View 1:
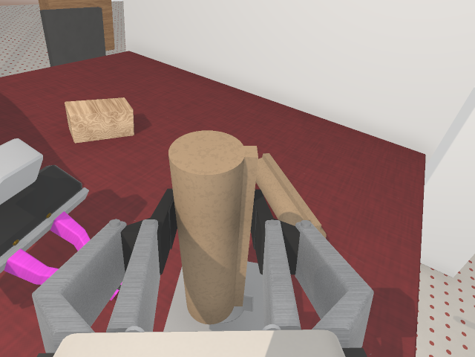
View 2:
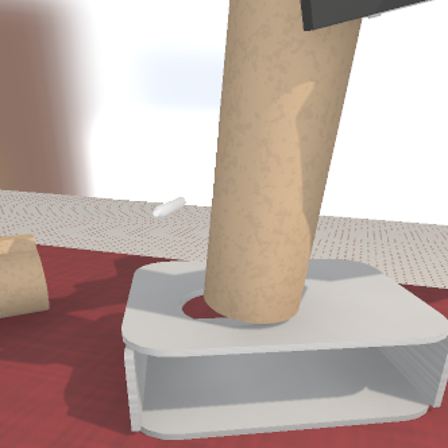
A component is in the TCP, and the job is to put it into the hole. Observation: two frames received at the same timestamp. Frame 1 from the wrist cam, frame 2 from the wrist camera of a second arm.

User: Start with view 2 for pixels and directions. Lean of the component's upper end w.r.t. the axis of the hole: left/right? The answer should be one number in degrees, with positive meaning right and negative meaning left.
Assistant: 5.6

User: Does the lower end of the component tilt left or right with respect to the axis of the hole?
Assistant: left

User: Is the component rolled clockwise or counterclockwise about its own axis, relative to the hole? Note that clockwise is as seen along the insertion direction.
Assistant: counterclockwise

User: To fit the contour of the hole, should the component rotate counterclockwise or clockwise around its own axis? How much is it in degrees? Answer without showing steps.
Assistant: clockwise, 7.2°

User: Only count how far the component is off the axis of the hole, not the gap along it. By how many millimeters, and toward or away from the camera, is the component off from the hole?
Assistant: 6.2 mm toward the camera.

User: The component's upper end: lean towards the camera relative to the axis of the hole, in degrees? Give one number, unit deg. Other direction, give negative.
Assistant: 5.2
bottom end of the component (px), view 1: (210, 300)
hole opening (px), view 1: (220, 298)
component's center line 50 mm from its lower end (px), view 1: (209, 262)
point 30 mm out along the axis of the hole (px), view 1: (225, 274)
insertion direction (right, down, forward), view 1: [-0.15, 0.80, 0.58]
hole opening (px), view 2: (231, 303)
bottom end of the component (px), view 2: (251, 299)
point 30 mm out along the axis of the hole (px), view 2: (233, 229)
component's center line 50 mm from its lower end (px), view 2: (272, 164)
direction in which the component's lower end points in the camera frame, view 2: [-0.13, 0.86, 0.50]
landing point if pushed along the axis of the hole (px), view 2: (251, 310)
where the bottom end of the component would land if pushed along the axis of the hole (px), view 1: (210, 304)

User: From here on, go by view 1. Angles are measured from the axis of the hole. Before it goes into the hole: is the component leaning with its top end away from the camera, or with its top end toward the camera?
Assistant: toward

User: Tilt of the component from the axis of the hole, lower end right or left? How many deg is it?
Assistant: right, 5.8°

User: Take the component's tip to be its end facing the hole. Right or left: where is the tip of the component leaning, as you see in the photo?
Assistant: right
